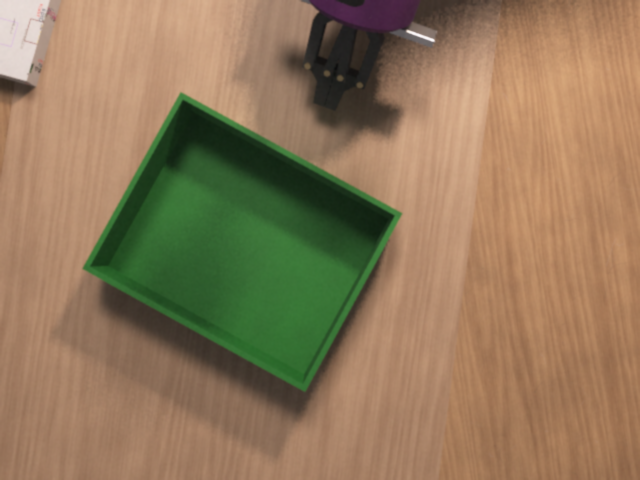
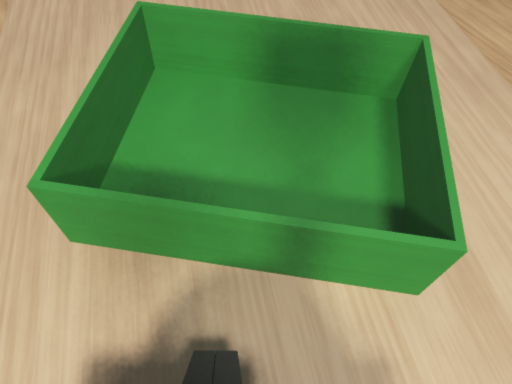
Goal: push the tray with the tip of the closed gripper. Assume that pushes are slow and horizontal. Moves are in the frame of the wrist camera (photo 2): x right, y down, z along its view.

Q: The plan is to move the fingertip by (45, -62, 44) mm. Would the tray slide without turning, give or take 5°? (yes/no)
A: no

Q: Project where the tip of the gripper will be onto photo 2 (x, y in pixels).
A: (310, 206)
